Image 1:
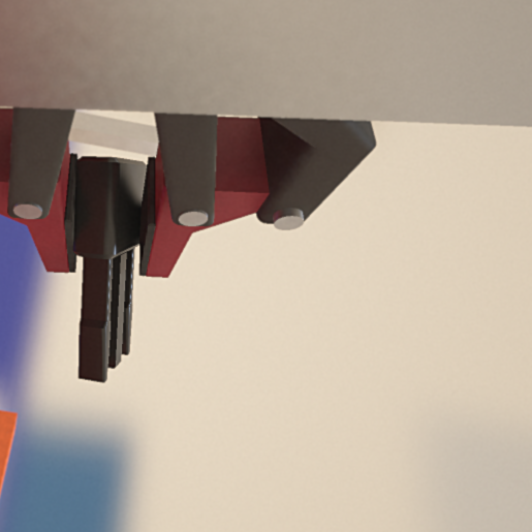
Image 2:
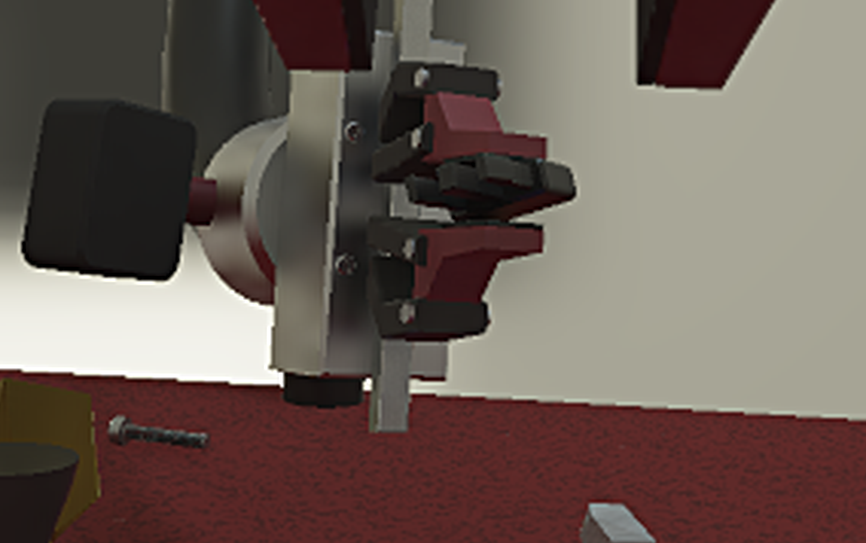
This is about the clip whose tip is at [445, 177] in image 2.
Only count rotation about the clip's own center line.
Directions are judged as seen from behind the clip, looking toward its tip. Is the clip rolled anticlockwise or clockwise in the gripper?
clockwise
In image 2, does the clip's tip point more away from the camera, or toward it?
toward
